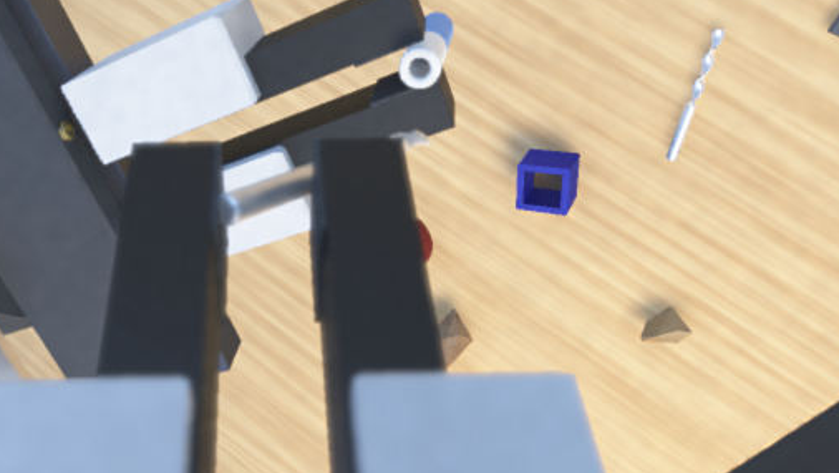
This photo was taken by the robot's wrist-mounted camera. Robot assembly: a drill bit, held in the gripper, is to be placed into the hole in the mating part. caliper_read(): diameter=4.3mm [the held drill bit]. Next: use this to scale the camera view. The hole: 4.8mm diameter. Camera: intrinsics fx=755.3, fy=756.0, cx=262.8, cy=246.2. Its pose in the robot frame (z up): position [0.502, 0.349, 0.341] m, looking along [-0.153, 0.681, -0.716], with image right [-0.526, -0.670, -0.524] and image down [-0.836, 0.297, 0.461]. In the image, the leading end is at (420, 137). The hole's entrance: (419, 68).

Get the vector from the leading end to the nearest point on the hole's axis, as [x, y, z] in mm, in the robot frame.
[5.8, 0.7, 0.9]

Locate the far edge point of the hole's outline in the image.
(415, 79)

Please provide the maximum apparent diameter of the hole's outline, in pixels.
23 px

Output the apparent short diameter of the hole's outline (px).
22 px

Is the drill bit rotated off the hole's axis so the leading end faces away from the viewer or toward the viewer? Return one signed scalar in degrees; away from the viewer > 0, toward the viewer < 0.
3

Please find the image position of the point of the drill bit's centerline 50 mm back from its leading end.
(252, 200)

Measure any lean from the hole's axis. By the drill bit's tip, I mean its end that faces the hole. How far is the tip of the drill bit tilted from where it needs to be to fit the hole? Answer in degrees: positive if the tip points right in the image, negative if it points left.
+22°

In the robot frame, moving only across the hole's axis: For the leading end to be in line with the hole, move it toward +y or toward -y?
+y

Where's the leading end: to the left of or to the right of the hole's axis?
Right

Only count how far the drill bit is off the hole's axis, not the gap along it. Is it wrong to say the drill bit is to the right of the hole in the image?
No

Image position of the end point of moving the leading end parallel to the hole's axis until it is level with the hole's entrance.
(436, 89)

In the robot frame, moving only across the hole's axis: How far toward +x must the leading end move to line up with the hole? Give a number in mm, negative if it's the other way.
5.8

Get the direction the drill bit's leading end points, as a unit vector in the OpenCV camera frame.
[0.60, -0.27, 0.75]

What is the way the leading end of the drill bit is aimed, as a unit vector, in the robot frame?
[-0.20, 0.03, -0.98]

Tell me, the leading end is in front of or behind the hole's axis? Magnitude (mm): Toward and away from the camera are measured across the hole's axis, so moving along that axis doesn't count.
Behind, 3.0 mm

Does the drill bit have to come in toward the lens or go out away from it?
in
